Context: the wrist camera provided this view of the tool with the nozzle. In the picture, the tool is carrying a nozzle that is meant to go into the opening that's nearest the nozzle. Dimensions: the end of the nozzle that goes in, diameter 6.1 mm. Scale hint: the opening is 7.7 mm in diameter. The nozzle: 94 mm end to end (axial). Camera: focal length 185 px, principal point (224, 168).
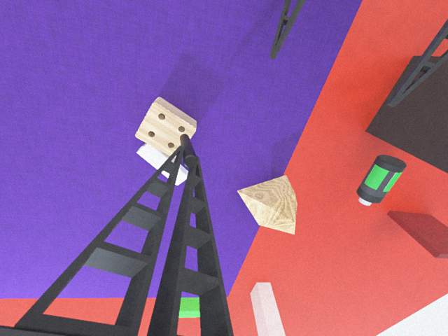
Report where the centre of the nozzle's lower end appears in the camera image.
(183, 133)

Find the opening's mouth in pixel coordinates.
(181, 129)

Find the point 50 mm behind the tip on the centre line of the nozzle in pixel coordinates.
(186, 145)

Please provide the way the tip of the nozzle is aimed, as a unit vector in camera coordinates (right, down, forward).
[-0.25, -0.36, 0.90]

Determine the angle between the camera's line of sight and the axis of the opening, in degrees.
22°

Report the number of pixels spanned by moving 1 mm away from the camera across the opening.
0.8

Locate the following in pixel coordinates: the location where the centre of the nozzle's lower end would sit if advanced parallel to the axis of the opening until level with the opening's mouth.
(184, 131)

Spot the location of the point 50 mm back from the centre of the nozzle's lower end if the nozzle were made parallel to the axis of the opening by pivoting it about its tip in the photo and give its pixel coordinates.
(178, 155)

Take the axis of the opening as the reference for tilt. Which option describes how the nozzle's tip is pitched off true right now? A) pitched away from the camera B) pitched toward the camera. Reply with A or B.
A

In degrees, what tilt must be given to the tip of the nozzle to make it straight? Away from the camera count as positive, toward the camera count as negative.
-13°

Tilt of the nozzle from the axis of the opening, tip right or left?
left

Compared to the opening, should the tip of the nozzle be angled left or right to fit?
Right.

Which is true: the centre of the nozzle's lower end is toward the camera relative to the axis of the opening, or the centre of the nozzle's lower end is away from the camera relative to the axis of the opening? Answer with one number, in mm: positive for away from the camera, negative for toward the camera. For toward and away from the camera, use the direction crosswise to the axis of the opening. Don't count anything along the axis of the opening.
1.2
